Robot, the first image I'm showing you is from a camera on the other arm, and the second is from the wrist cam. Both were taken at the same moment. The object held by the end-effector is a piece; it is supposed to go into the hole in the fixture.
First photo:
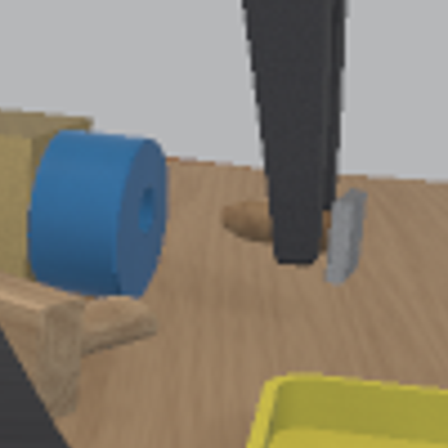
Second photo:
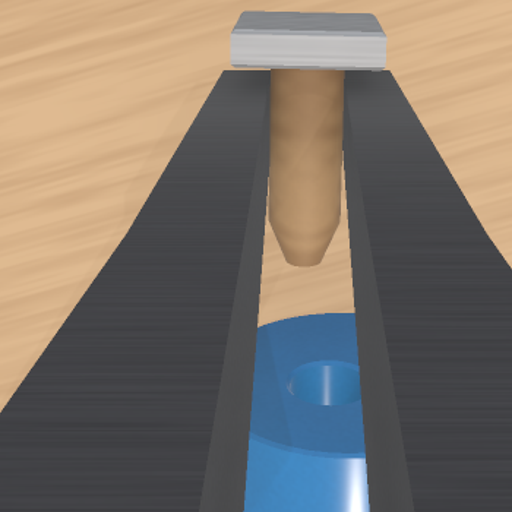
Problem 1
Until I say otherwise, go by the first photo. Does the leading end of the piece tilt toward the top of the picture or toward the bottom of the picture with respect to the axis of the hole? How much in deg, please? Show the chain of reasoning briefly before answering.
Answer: Leading end at [223, 216]
30 mm back along its center line: [344, 235]
If it were straight, that would be at [345, 233]
The difference has a component of 2.5 px toward the bottom of the picture
At about 4.33 px/mm, that's 2.5 / 4.33 = 0.6 mm
Its back end leans asin(0.6 / 30) = 1° that way, so its leading end points toward the top of the picture
Answer: Up, 1°
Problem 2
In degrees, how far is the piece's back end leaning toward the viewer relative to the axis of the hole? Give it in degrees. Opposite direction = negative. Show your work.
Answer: If it were straight, the piece would be seen about 76° from end-on
It's seen about 75° from end-on
Its back end leans 76 - 75 = 1° toward the viewer, so its leading end points away from the viewer
Answer: 1
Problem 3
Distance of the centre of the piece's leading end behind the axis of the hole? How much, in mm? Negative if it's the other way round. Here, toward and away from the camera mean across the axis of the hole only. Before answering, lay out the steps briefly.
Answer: The first photo: leading end at [223, 216], hole at [147, 209]
The second photo: leading end at [303, 260], hole at [329, 381]
Let g be the gap along the axis, d the offset away from the first photo's camera, and s the offset downward in the first photo
s ≈ -0.9 mm
In the first photo it looks 18.5 mm out along the axis: 0.95 g + 0.3 d = 18.5
In the second photo it looks -3.7 mm across the axis (right is positive): -0.98 d + 0.19 s = -3.7
Solving: g = 18.3 mm, d = 3.6 mm
Answer: 3.6
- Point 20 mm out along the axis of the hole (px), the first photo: [226, 220]
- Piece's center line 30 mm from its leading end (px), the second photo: [308, 41]
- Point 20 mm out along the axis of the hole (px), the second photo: [330, 247]
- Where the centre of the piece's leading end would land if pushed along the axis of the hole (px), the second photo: [303, 382]
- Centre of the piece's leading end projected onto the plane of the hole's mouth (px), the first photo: [152, 206]
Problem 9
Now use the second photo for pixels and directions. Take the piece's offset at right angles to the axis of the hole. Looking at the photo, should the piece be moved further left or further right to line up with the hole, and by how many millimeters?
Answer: Further right, 3.7 mm
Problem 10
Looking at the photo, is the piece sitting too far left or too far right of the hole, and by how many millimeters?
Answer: Too far left, 3.7 mm
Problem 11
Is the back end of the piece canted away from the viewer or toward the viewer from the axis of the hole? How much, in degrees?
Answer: Away, 1°
